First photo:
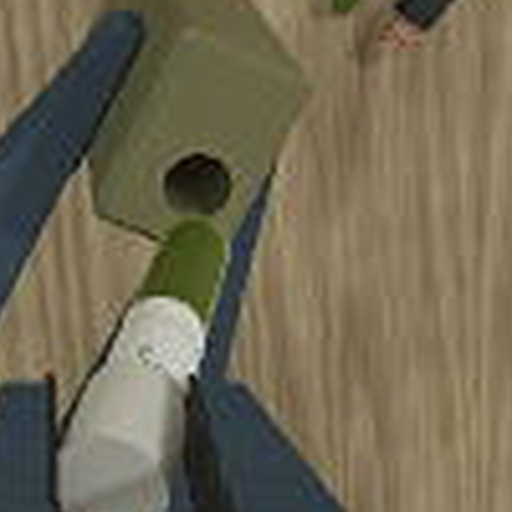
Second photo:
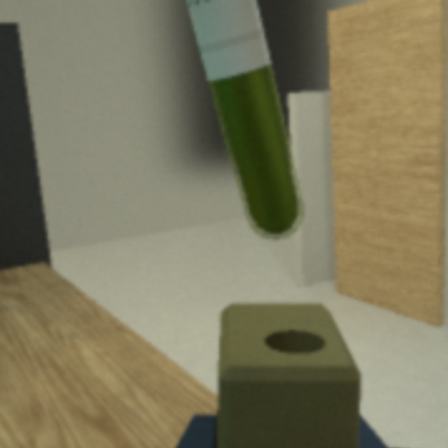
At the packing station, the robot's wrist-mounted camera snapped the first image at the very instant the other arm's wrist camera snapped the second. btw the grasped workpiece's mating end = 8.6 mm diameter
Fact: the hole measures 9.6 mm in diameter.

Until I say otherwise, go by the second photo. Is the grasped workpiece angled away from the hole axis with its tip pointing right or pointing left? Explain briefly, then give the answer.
Tip at x=281, y=237
30 mm back along its center line: x=228, y=30
If it were straight, that would be at x=285, y=24
The difference has a component of 54.2 px left
At about 7.39 px/mm, that's 54.2 / 7.39 = 7.3 mm
Its rear end leans asin(7.3 / 30) = 14° that way, so its tip points right
Answer: right

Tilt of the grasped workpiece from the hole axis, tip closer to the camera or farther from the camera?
farther
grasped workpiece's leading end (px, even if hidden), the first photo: x=199, y=233
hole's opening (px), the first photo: x=198, y=186
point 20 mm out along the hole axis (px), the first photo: x=221, y=252
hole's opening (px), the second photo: x=294, y=341
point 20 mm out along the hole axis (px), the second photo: x=297, y=214
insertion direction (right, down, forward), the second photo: [0.00, 0.98, 0.21]
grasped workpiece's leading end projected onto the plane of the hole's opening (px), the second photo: x=279, y=341
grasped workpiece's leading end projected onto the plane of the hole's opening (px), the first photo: x=182, y=180

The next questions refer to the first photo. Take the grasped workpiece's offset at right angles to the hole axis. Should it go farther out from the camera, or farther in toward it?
Farther out from the camera, 1.6 mm.

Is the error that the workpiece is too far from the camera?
No
